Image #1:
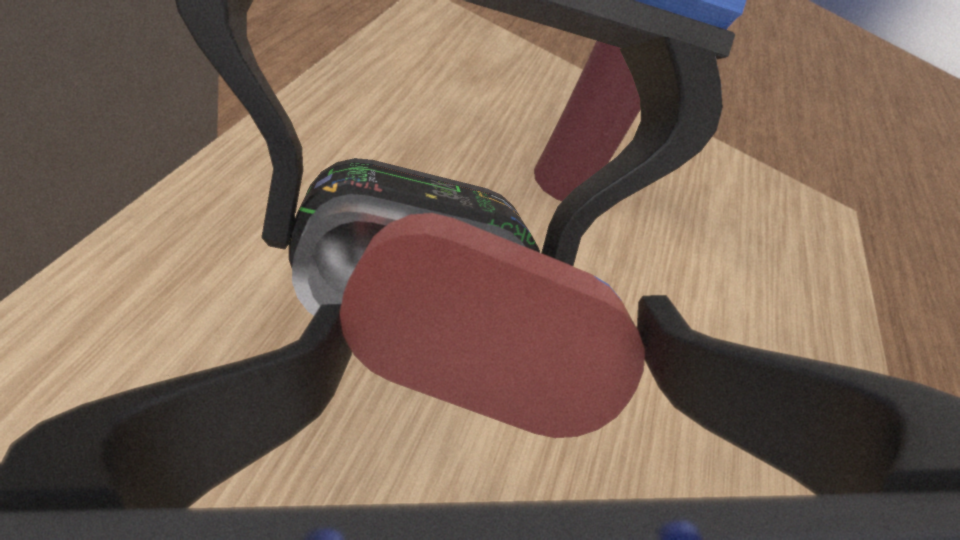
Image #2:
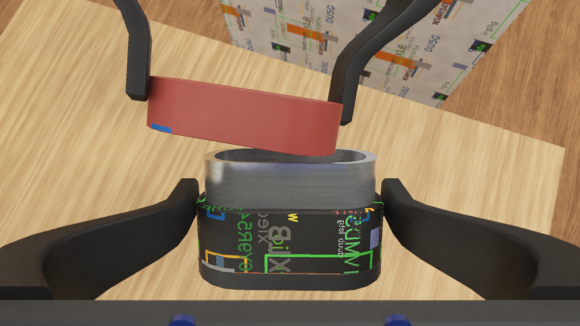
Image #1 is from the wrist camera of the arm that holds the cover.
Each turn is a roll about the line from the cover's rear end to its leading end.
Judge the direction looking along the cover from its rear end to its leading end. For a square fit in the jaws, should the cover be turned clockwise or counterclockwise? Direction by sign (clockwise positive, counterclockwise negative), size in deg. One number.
-24.6

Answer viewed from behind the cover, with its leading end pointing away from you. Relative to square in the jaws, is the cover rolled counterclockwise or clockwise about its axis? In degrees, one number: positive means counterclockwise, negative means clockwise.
-24.6

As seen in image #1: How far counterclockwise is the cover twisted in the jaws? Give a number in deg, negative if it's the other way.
-24.6
